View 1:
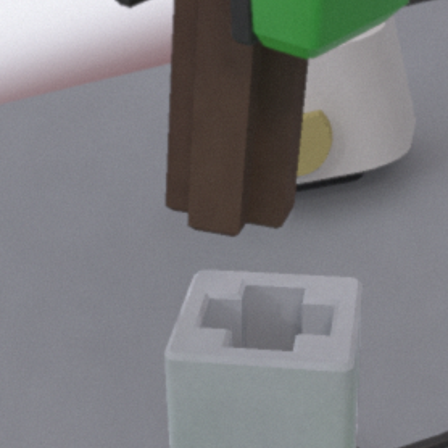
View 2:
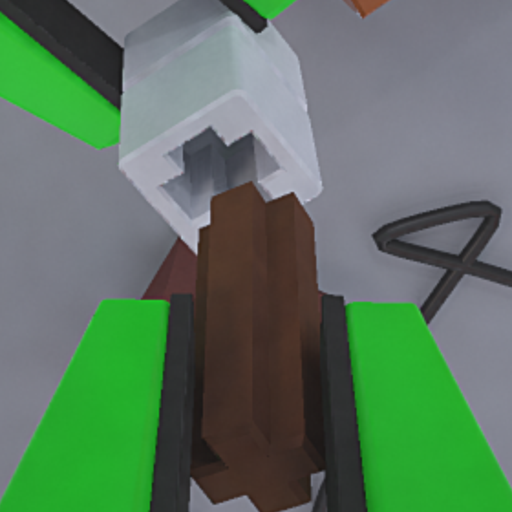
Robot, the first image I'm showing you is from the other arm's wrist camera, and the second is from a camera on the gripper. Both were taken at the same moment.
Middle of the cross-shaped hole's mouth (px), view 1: (267, 313)
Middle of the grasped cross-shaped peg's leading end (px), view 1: (229, 212)
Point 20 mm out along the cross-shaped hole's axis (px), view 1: (266, 56)
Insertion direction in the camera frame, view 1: [0.05, 0.88, 0.48]
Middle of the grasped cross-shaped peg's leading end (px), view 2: (255, 222)
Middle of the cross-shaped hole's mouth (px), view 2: (220, 179)
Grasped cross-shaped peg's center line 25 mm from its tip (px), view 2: (257, 464)
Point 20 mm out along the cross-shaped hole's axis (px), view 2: (231, 331)
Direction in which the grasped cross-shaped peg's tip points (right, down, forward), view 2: [0.07, -0.54, 0.84]
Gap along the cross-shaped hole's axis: 8 mm
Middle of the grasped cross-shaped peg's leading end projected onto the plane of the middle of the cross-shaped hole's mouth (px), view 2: (249, 166)
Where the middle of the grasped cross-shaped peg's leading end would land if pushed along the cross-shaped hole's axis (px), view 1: (231, 308)
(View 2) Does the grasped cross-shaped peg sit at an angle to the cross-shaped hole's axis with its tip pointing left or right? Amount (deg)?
Right, 4 degrees
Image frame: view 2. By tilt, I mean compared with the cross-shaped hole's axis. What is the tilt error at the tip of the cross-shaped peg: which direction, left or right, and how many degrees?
Right, 4°
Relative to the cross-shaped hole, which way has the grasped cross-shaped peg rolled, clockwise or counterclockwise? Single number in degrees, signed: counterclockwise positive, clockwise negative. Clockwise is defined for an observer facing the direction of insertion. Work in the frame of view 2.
-7
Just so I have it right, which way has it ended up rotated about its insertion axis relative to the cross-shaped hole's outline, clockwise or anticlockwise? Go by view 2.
Clockwise
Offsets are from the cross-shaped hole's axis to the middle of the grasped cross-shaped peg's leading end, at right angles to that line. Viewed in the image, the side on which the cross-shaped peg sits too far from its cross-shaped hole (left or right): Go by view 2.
Right
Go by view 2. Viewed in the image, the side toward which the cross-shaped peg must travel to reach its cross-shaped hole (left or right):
Left
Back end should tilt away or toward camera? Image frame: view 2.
toward
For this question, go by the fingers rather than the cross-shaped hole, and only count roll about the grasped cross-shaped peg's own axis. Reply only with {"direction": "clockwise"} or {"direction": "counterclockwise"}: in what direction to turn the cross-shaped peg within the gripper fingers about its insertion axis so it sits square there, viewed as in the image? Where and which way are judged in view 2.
{"direction": "clockwise"}
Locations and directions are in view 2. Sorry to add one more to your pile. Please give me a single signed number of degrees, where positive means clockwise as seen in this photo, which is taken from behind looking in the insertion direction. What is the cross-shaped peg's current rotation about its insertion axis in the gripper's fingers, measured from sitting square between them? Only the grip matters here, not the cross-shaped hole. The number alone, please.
-27
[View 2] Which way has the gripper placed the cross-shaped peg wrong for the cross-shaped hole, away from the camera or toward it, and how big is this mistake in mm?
Toward the camera, 1 mm.
